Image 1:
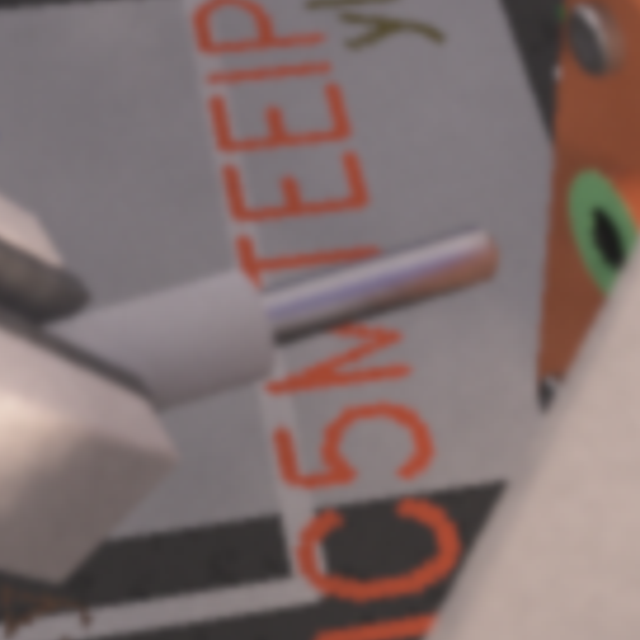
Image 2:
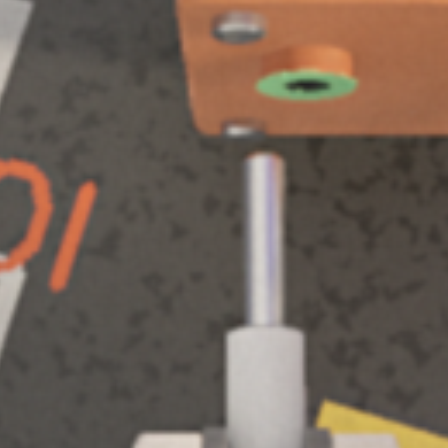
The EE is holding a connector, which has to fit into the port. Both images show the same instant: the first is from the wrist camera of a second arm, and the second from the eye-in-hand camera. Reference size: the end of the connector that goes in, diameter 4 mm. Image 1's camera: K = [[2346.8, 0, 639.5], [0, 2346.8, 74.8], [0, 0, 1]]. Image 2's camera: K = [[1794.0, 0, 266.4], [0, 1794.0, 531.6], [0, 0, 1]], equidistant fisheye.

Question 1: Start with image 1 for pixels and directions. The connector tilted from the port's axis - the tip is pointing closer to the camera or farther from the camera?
Farther
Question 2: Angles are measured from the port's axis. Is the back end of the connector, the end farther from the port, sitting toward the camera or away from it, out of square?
Toward the camera
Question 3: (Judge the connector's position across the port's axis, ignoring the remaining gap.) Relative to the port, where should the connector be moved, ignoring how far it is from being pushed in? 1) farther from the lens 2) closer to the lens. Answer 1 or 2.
2
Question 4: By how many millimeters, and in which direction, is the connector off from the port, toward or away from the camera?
4 mm away from the camera
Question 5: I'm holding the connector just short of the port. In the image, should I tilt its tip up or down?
Up
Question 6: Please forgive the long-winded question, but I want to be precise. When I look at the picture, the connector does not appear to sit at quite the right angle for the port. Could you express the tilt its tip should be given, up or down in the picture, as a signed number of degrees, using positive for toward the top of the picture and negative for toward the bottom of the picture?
+3.2°
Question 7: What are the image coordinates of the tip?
(488, 251)
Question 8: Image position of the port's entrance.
(607, 239)
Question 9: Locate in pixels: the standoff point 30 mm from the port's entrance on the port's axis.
(203, 393)
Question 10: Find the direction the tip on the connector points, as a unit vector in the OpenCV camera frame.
[0.83, -0.23, 0.51]
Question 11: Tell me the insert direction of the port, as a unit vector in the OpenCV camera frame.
[0.84, -0.29, 0.46]
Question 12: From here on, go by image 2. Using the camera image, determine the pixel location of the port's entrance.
(307, 85)
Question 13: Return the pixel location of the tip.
(263, 157)
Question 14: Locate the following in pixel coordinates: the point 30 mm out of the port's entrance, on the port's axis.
(311, 389)
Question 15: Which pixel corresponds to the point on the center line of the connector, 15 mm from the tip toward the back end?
(264, 305)
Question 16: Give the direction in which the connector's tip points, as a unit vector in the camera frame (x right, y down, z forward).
[-0.01, -0.99, 0.12]
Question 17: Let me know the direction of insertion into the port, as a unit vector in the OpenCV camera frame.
[-0.01, -1.00, 0.04]
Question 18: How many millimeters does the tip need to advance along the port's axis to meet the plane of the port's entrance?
7 mm
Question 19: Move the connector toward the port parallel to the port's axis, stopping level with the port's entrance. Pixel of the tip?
(262, 90)
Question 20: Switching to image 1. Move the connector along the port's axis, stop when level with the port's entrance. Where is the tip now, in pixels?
(573, 219)
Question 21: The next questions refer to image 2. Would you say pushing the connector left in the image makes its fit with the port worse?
Yes
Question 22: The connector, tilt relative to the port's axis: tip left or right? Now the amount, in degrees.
0.1° left
